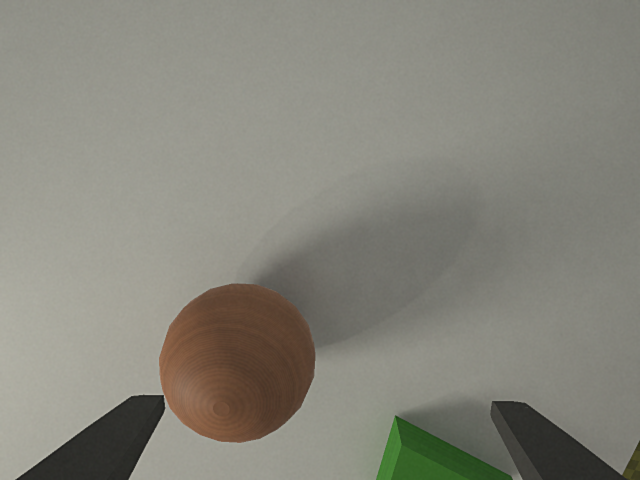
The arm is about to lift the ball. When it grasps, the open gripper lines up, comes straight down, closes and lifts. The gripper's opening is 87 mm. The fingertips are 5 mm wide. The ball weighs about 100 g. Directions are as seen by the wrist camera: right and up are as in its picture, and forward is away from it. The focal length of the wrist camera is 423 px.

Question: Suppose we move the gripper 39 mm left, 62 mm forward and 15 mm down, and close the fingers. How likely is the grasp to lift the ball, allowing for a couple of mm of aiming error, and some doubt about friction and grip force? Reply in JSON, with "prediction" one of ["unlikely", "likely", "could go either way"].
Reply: {"prediction": "could go either way"}

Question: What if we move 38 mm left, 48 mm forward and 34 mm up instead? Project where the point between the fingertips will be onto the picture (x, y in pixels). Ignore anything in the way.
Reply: (224, 265)

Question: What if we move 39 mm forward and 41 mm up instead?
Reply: (324, 246)

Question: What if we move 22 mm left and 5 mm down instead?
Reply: (245, 424)

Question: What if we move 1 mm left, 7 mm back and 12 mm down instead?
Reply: (325, 463)
